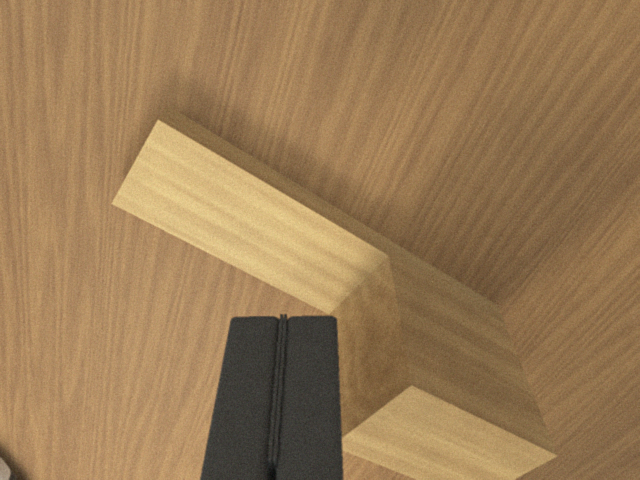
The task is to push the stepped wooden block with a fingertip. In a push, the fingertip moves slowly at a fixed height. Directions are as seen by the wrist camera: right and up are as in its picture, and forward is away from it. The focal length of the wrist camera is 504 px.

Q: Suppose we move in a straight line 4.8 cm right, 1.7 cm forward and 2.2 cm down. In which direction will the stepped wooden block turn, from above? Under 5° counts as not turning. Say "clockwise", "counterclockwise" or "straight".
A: clockwise

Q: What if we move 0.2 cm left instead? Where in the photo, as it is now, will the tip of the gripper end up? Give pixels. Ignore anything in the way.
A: (278, 333)

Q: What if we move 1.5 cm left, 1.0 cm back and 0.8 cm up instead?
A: (217, 306)

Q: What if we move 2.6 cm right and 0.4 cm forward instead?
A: (383, 330)

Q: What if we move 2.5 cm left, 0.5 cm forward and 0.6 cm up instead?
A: (194, 306)

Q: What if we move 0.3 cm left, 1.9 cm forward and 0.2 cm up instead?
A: (279, 314)

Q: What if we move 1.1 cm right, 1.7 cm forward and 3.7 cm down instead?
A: (328, 449)

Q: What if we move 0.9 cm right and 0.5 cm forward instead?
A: (319, 330)

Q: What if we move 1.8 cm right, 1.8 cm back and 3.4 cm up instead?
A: (359, 193)
